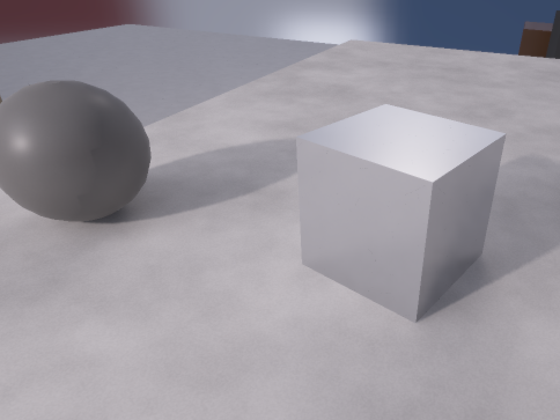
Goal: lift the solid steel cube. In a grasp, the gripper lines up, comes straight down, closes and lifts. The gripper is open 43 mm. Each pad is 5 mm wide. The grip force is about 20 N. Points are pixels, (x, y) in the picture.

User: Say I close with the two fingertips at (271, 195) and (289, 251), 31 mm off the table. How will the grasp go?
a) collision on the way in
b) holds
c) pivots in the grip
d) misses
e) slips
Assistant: d
